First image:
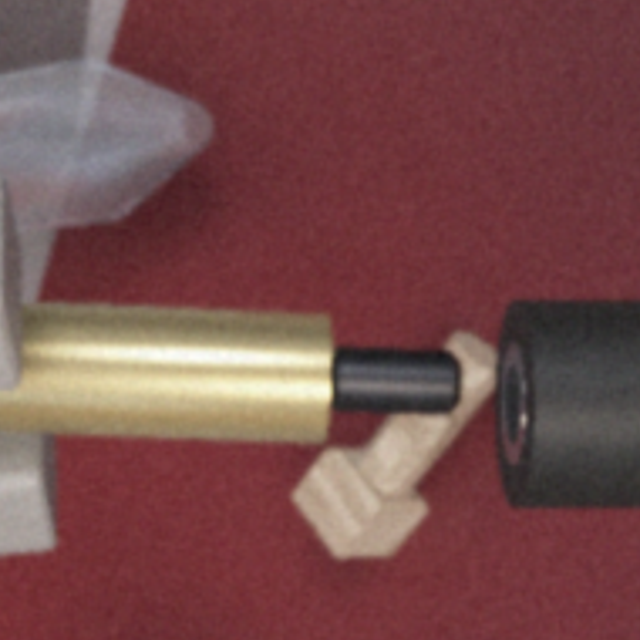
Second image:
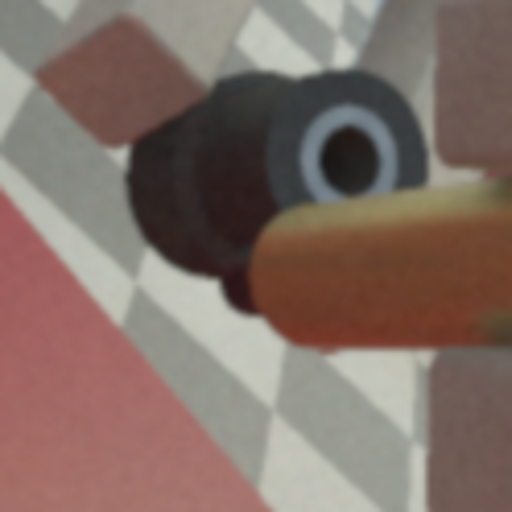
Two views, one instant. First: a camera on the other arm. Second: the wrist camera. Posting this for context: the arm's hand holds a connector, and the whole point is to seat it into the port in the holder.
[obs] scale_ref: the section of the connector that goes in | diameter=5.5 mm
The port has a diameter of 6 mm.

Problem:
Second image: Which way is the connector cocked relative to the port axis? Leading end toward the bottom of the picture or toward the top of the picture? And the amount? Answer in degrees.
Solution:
Down, 1°
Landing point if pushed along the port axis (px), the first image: (479, 383)
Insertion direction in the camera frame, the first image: [1.00, 0.00, 0.06]

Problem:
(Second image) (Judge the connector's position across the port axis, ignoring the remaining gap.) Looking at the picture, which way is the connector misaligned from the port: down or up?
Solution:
Down
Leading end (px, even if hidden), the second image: (245, 282)
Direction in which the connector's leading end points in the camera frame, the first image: [1.00, 0.04, 0.04]

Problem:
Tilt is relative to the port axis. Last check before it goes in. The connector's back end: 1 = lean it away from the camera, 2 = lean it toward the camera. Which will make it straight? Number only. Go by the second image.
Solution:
1

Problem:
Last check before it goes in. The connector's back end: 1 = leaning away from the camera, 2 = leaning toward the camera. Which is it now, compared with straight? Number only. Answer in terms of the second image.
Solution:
2
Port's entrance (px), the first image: (513, 404)

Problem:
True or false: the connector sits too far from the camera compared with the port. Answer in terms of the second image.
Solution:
False

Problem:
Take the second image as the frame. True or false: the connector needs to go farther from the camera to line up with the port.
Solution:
True
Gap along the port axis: 1.7 mm
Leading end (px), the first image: (459, 383)
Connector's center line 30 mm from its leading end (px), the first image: (94, 370)
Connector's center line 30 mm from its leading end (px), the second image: (465, 266)
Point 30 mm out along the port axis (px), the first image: (102, 404)
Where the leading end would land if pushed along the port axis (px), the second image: (235, 282)
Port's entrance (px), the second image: (349, 161)
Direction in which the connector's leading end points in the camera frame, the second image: [-0.31, 0.06, 0.95]
